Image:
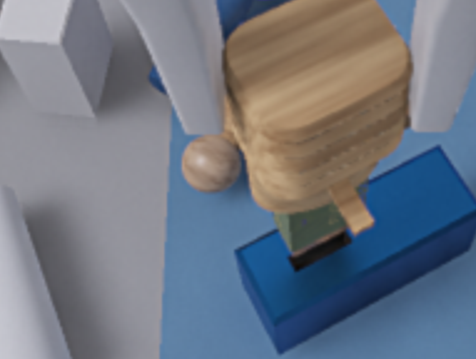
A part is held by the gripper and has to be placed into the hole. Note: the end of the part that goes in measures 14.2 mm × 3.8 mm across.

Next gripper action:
It's lined up and straight, so push it straight in.
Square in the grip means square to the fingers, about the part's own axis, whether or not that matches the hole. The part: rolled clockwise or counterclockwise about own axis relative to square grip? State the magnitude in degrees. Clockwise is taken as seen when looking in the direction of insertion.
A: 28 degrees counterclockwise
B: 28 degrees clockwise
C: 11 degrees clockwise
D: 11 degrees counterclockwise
A
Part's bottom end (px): (319,234)
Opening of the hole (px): (320,249)
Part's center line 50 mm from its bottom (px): (317,132)
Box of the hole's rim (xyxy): [286, 226, 353, 273]
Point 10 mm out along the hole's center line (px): (320,234)
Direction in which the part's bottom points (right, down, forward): [0.01, 0.50, 0.87]
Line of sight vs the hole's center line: 19 degrees
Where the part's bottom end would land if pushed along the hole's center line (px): (319,248)
